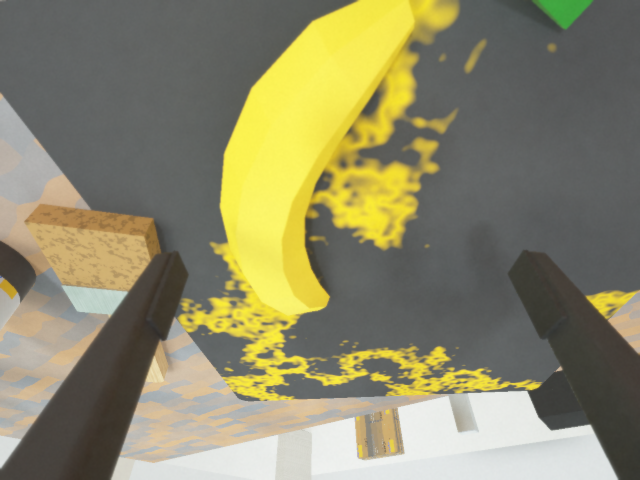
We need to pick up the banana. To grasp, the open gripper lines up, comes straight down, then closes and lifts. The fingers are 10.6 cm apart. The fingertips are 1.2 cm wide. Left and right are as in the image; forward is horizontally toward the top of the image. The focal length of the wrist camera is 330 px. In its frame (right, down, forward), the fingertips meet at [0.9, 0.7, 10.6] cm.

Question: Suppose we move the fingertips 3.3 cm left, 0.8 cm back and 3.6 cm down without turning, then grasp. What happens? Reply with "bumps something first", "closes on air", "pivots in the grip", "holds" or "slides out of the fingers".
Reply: holds
